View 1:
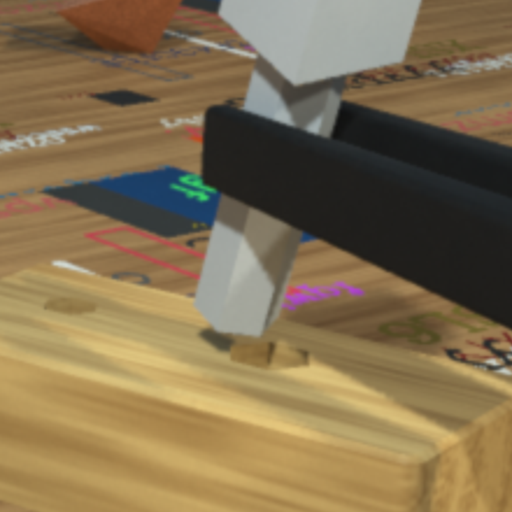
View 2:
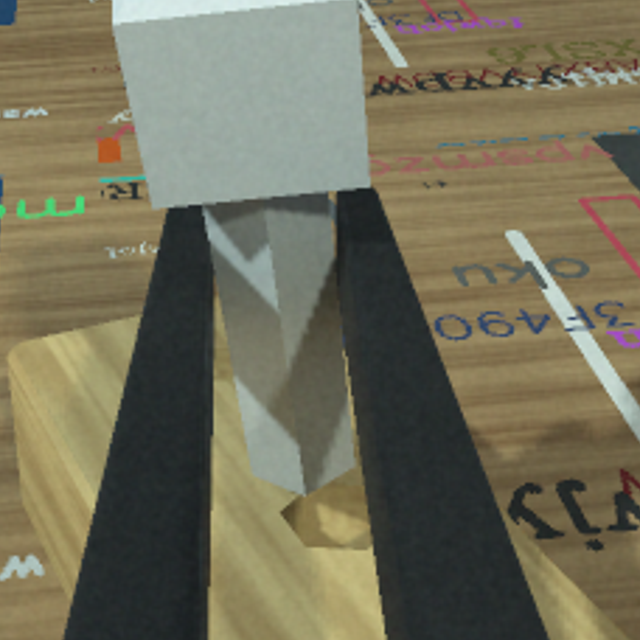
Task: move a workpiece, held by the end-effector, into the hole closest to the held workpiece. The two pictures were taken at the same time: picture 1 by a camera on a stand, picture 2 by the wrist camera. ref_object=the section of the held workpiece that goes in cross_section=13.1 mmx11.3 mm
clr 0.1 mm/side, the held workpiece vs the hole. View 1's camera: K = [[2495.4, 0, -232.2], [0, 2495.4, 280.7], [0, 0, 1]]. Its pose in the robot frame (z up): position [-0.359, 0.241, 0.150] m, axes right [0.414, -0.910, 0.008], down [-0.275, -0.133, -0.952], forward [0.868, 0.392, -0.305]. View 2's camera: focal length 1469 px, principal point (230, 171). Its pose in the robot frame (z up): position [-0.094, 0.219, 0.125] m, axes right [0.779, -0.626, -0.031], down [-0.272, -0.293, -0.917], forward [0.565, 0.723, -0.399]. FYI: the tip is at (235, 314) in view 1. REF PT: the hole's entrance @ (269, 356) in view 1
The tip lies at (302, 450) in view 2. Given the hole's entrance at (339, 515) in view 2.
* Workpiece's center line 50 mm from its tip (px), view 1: (310, 37)
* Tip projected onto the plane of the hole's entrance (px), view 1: (232, 351)

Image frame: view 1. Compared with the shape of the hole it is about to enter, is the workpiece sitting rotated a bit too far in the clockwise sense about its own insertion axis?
Yes

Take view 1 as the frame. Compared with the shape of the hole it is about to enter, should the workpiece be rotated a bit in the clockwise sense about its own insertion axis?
No

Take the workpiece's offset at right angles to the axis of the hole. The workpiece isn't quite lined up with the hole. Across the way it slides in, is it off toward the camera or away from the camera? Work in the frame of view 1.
away

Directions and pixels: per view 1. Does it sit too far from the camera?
Yes.

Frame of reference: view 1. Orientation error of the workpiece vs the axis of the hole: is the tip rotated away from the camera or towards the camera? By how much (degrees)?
Away, 20 degrees

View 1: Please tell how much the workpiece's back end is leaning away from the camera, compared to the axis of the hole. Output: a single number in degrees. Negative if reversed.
-20
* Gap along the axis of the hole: 5.9 mm
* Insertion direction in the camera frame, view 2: [0.03, 0.92, 0.40]
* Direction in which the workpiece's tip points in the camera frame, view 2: [0.11, 0.71, 0.70]
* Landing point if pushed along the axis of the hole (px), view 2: (302, 494)
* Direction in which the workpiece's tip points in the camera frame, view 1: [-0.09, 0.78, 0.62]
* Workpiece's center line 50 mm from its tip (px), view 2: (256, 123)
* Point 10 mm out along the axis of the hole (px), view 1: (274, 293)
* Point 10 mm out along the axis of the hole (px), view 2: (339, 439)

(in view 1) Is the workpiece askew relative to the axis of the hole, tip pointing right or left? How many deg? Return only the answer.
Left, 9 degrees

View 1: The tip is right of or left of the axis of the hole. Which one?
Left

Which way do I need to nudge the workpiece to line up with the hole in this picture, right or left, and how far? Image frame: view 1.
Right, 5.5 mm
